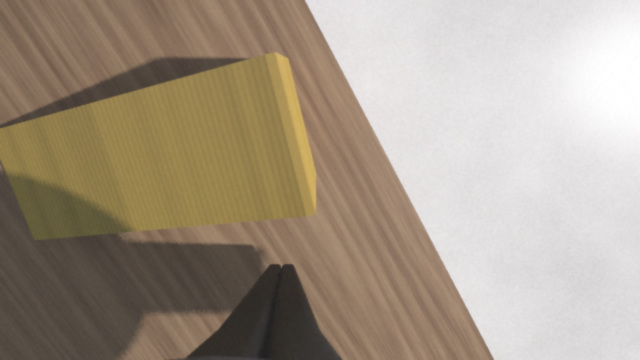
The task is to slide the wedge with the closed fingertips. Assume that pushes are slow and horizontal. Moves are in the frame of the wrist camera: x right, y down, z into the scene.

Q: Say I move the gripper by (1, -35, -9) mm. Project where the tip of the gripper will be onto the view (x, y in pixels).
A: (281, 152)

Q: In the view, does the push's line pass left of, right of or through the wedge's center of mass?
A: Right of it

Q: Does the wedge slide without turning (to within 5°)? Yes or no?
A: No
